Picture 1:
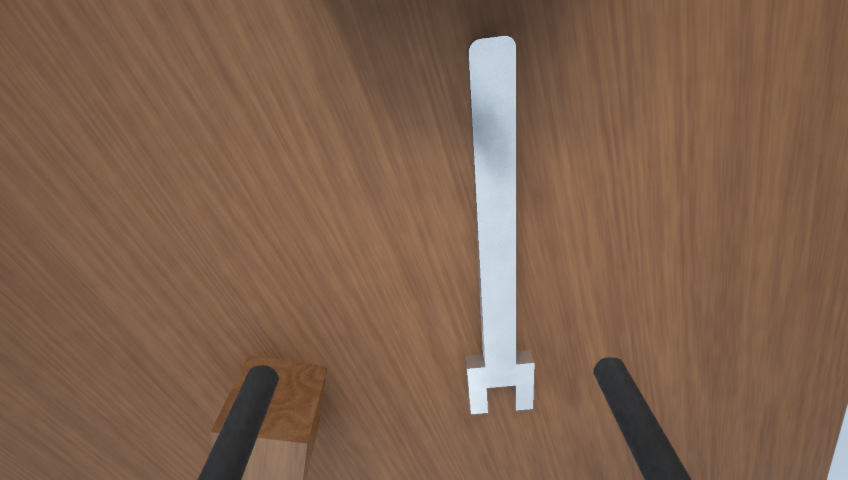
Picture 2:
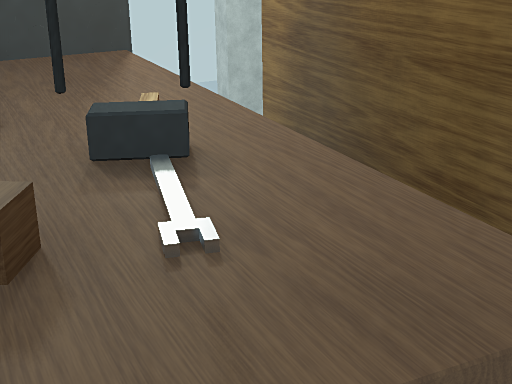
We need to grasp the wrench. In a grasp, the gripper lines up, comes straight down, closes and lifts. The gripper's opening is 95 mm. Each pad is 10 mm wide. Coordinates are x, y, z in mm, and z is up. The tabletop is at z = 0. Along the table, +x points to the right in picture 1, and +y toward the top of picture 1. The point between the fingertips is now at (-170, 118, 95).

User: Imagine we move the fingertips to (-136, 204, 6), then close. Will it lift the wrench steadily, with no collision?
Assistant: No.

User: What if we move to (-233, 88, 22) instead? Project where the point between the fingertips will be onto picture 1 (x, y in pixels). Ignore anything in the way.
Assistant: (302, 298)

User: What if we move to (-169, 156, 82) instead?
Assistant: (439, 239)
